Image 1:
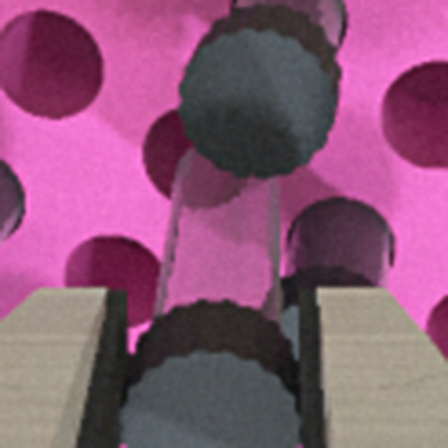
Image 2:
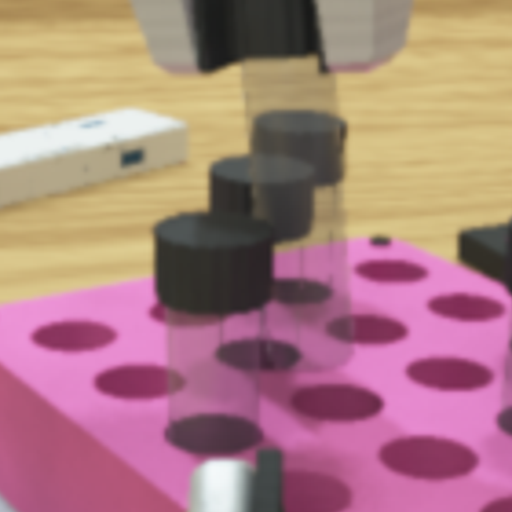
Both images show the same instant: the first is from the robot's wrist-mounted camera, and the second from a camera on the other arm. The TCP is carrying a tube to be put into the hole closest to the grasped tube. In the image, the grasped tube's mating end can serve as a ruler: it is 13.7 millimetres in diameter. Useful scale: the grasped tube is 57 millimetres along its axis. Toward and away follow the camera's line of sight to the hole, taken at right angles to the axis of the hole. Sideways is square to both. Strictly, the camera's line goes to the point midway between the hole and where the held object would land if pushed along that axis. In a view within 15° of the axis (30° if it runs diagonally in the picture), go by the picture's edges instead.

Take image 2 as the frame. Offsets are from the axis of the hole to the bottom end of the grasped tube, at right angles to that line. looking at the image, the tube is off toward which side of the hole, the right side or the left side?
the left side

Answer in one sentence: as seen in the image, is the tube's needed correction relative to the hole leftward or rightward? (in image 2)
Its needed correction is rightward.

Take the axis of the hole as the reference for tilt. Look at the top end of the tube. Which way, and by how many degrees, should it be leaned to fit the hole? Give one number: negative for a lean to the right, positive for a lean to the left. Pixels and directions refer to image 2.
-6°

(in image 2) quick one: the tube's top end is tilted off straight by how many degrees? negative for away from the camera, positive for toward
-3°

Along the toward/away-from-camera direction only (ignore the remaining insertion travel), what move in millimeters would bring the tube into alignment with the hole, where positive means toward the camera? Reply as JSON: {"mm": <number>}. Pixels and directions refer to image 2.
{"mm": 2}
